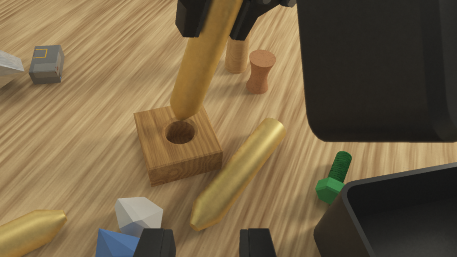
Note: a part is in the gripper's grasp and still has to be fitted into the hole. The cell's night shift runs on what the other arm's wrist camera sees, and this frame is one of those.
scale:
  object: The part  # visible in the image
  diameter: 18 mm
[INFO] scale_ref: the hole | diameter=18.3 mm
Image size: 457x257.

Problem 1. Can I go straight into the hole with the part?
Not yet. Swing the part's top 16° left and 4° toward the camera, pivoting on its tip. Move the part 0.9 mm left and 4.1 mm toward the camera. Then push it straight in.
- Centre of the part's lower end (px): (180, 117)
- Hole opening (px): (179, 130)
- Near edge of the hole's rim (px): (180, 142)
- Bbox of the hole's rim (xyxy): [164, 119, 194, 142]
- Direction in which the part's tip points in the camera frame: [-0.34, 0.67, 0.66]
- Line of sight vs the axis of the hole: 39°
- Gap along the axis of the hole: 7.3 mm
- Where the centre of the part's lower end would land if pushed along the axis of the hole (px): (180, 125)
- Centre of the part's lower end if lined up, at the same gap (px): (179, 122)
